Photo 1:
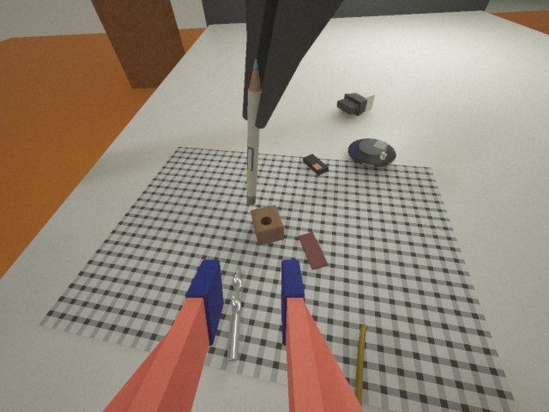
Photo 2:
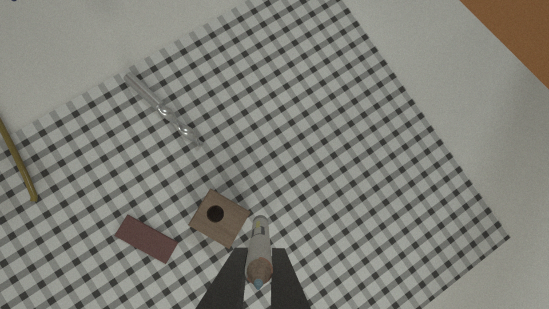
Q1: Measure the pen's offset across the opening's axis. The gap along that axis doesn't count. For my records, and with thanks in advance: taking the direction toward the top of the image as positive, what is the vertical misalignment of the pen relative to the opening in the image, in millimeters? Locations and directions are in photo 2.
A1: -6 mm
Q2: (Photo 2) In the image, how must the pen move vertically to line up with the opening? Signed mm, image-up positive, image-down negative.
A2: +6 mm
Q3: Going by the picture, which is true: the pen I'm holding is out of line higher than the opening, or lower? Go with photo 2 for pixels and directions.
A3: lower
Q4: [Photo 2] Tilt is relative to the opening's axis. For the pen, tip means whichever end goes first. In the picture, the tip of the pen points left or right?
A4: right
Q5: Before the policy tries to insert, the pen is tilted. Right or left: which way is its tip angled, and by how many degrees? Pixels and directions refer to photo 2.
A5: Right, 4 degrees
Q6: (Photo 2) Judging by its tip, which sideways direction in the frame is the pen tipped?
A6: Right
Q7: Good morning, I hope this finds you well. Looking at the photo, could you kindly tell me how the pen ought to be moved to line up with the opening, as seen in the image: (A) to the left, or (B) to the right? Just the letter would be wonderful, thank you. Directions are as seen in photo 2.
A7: A
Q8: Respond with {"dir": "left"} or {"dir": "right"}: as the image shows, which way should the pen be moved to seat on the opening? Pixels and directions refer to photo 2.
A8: {"dir": "left"}
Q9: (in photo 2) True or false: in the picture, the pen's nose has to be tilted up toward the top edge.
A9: False
